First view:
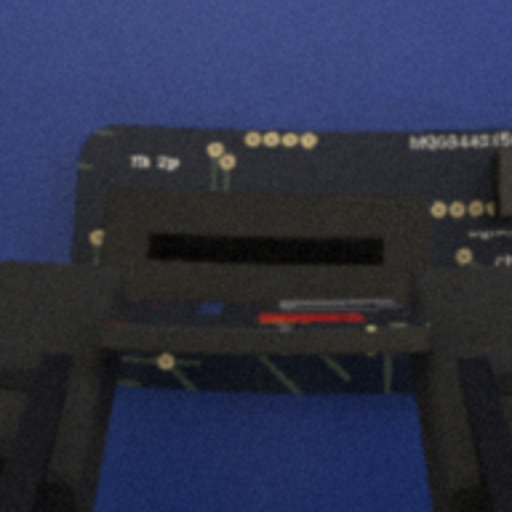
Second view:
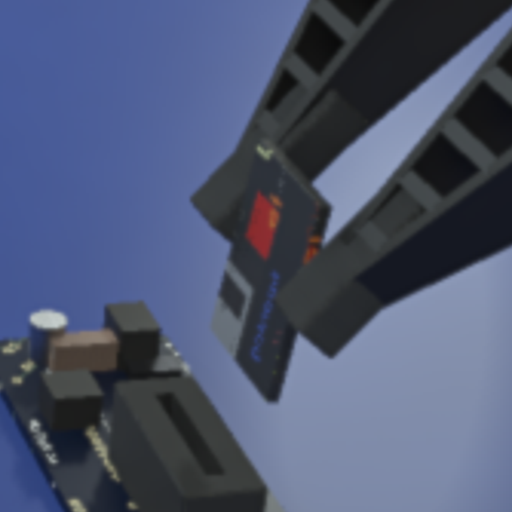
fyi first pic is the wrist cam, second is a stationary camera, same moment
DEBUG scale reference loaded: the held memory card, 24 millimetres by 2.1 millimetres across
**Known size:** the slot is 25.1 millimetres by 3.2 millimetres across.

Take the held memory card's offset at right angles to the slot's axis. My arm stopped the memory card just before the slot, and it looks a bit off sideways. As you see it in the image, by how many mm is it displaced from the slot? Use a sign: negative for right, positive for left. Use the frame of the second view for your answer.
-6.7 mm
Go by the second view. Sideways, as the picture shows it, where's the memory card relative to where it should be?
Too far right
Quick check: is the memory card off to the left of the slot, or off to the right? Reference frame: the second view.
It's off to the right.
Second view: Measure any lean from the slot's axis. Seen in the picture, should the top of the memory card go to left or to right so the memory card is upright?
left
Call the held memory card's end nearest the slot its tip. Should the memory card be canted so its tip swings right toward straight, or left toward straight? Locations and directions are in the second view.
Right
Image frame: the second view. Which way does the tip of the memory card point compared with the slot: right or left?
Left
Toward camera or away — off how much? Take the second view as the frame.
3.3 mm away from the camera.
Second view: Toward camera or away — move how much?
3.3 mm toward the camera.
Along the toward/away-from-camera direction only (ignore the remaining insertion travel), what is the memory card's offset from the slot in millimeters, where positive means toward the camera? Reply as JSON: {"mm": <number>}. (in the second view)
{"mm": -3.3}
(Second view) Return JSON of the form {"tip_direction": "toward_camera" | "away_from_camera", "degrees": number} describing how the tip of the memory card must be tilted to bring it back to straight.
{"tip_direction": "away_from_camera", "degrees": 3.9}
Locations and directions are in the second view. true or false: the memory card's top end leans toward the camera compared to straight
false
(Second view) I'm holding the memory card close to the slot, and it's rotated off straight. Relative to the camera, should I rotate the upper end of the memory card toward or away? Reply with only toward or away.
toward
